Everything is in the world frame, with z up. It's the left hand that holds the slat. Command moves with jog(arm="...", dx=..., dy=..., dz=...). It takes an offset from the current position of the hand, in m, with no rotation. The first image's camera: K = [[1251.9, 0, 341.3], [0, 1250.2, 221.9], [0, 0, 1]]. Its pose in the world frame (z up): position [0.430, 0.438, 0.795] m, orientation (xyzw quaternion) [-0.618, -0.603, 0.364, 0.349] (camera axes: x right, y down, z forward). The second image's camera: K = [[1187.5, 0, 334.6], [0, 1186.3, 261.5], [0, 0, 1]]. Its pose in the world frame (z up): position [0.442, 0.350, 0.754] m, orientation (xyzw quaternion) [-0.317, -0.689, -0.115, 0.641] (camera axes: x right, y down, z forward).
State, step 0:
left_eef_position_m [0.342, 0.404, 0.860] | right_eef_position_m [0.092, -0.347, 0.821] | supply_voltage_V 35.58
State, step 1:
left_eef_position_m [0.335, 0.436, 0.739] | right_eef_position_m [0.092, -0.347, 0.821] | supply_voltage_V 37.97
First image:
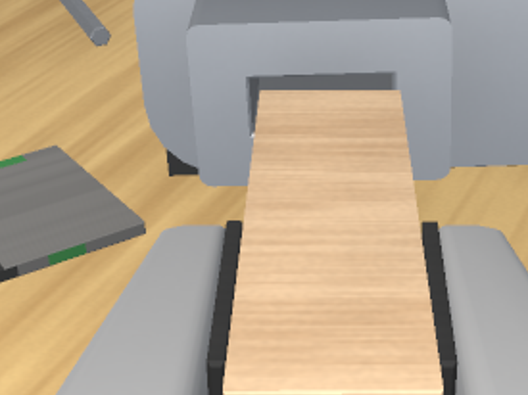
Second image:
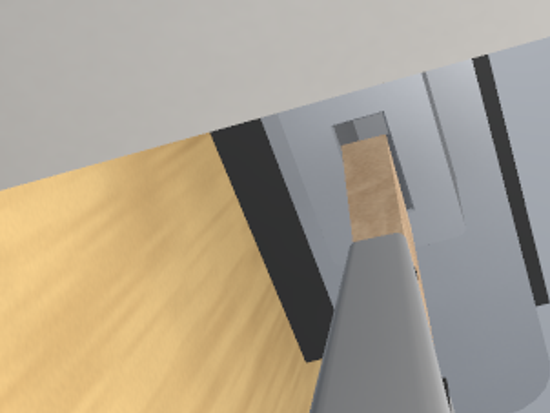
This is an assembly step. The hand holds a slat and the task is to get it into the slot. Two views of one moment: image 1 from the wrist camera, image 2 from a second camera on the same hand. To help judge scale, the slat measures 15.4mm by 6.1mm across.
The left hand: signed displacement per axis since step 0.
[-0.007, 0.032, -0.121]

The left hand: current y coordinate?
0.436
